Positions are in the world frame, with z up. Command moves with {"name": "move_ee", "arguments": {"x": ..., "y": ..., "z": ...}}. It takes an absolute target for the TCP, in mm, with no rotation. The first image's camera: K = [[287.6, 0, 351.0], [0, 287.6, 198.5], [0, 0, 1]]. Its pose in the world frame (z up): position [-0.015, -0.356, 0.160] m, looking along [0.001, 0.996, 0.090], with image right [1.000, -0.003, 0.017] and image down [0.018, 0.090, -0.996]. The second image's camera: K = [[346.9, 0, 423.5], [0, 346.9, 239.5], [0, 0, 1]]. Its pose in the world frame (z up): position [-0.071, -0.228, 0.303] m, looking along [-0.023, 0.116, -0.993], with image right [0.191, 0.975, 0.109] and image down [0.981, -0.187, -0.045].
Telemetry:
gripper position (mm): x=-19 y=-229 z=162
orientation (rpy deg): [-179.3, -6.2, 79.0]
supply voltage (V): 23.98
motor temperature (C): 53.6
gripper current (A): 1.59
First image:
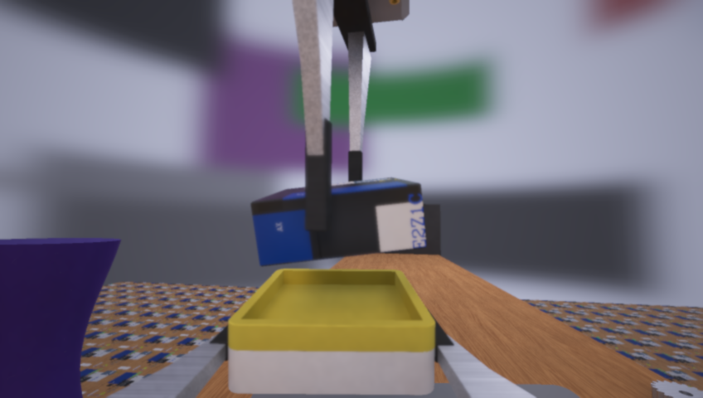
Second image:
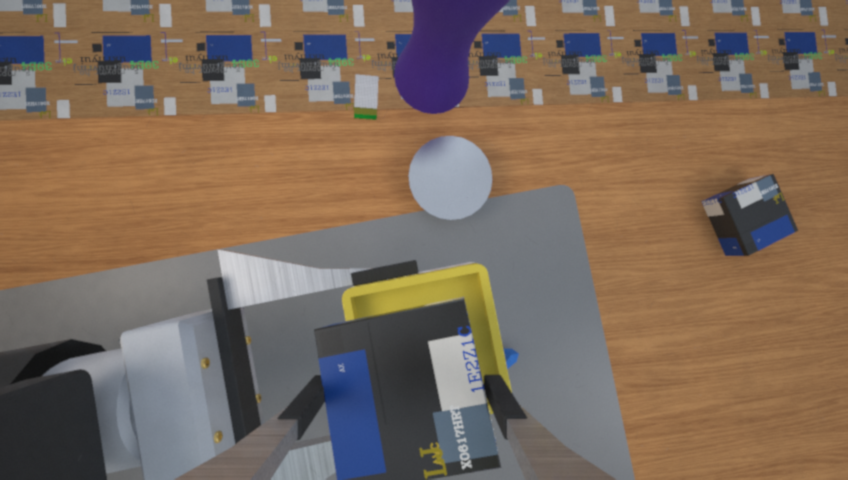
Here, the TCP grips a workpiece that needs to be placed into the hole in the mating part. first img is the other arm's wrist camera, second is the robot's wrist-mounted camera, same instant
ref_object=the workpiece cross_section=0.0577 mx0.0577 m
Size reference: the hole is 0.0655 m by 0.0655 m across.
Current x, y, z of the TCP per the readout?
x=-19 y=-229 z=162
